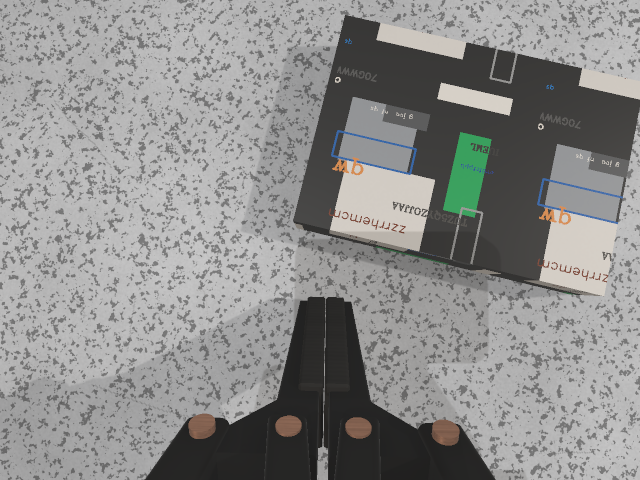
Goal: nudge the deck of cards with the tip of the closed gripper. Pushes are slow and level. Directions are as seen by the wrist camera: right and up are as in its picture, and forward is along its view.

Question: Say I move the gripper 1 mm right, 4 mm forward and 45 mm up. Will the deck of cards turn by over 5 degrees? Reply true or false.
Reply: true

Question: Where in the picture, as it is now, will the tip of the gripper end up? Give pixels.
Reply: [329, 170]

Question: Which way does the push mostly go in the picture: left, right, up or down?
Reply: up

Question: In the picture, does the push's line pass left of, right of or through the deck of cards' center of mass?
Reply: Left of it
